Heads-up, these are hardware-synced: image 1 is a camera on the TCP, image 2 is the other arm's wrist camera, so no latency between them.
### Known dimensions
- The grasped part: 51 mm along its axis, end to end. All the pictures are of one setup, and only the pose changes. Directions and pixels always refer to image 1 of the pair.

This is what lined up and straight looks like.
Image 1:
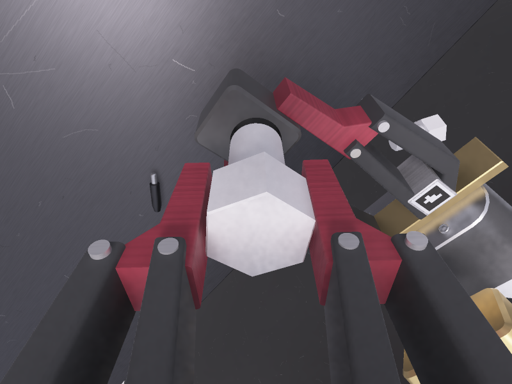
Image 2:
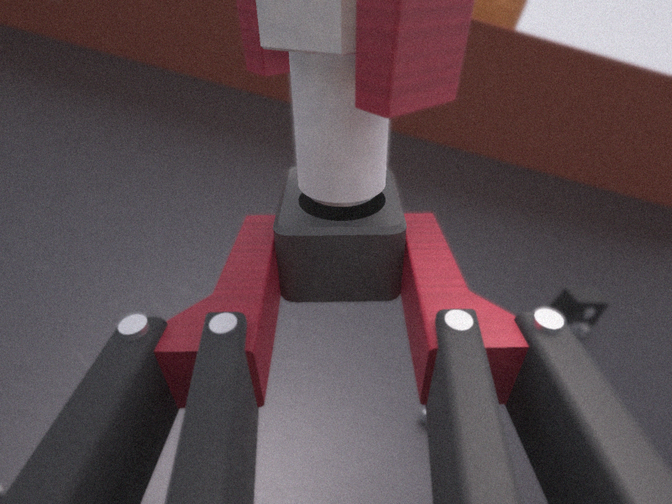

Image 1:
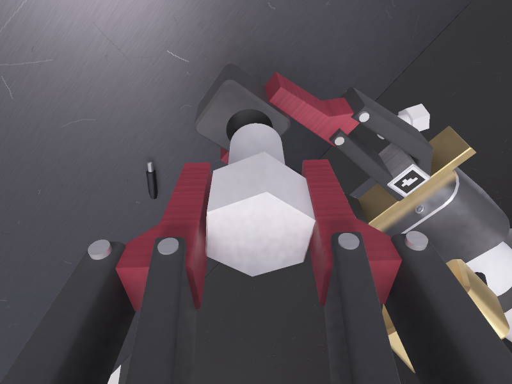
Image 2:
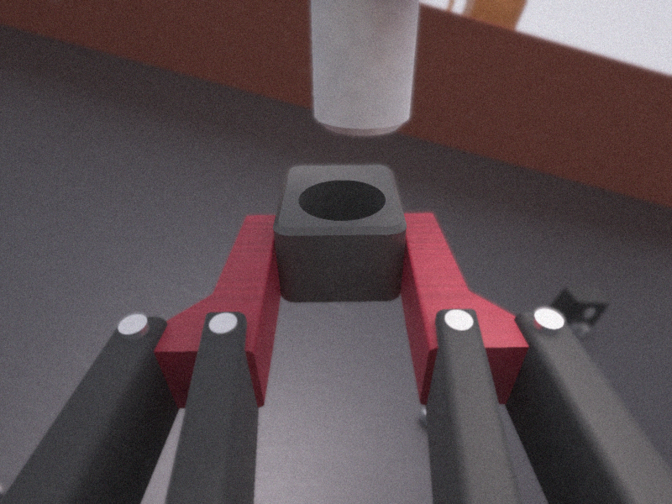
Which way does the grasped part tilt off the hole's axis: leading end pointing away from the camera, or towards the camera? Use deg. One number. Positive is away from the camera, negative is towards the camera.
+2

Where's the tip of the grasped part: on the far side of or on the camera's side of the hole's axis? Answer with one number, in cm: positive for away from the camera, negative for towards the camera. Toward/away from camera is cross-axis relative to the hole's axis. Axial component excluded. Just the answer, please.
-0.4

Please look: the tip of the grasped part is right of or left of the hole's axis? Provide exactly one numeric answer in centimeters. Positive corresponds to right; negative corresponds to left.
+0.2
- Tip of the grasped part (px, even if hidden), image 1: [256, 144]
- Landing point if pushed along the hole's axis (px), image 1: [254, 122]

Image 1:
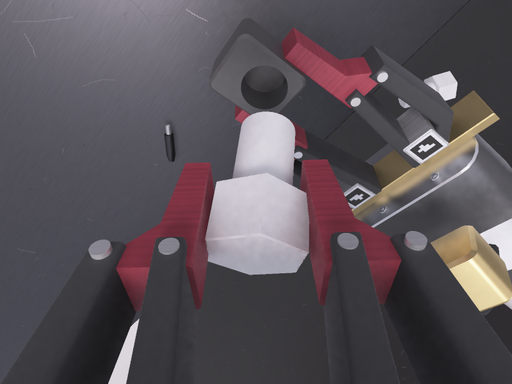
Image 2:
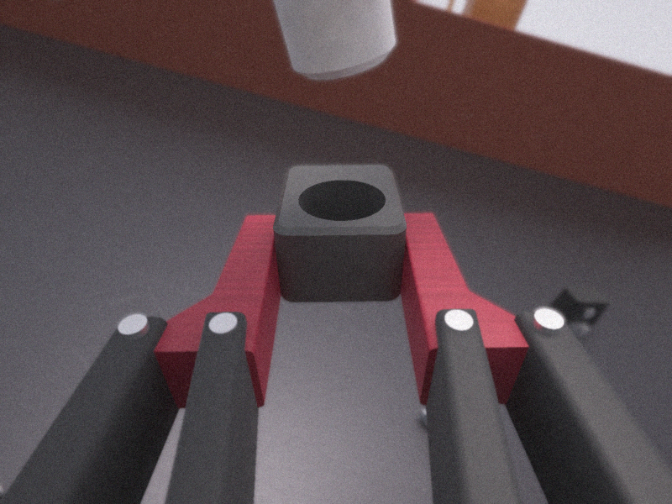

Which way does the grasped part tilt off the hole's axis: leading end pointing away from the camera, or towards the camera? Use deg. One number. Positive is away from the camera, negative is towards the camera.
-12

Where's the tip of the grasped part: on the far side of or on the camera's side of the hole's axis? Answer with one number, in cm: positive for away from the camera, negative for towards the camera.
0.0

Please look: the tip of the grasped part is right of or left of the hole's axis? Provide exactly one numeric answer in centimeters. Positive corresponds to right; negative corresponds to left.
+0.2
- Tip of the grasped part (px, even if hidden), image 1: [268, 127]
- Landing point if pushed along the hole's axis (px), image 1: [268, 88]

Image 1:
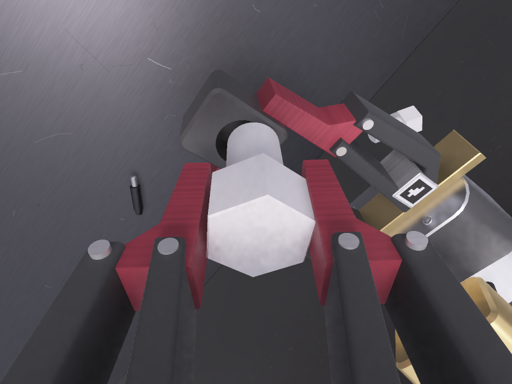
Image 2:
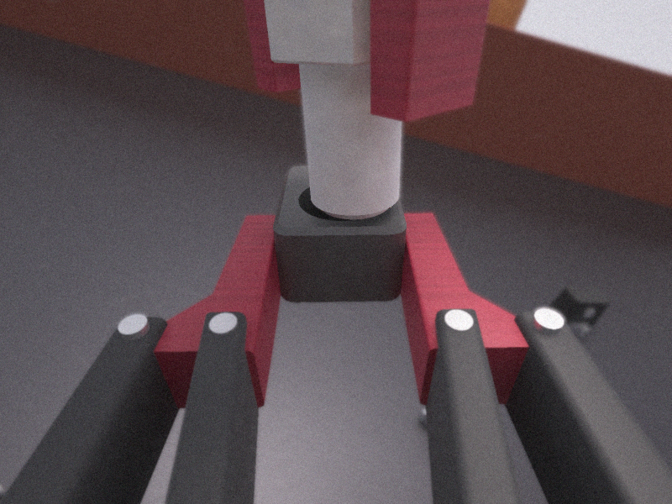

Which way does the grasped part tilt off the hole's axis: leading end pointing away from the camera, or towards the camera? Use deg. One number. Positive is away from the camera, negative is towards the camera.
0

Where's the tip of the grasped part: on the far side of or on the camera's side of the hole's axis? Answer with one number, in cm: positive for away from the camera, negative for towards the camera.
0.0

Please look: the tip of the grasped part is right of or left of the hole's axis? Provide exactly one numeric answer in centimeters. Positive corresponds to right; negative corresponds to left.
+0.4
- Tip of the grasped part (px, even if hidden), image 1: [253, 143]
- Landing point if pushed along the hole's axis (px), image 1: [253, 142]

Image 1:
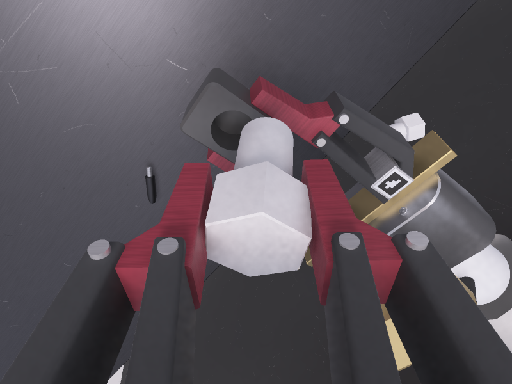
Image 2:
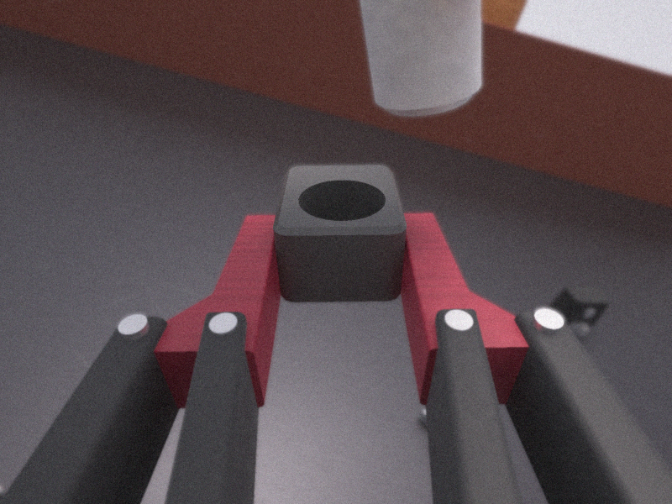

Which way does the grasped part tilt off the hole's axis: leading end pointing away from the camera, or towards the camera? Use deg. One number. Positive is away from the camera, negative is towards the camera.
-9

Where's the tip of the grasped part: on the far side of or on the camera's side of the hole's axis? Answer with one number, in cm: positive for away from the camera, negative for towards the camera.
-1.0

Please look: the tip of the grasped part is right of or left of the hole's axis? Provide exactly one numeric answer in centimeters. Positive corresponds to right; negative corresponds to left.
+1.4
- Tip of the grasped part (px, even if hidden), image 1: [267, 136]
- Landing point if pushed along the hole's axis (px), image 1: [264, 110]
